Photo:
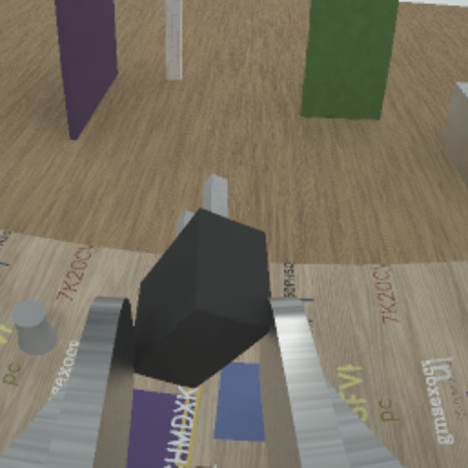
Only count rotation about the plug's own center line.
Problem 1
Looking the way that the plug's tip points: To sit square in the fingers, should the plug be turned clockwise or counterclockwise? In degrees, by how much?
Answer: 28° counterclockwise
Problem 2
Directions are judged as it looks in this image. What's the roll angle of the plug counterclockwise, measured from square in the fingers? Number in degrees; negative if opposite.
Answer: -28
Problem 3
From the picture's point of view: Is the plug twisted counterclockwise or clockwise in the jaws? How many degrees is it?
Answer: 28° clockwise
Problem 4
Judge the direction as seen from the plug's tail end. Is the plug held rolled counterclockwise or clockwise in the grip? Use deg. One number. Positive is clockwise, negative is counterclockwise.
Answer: 28
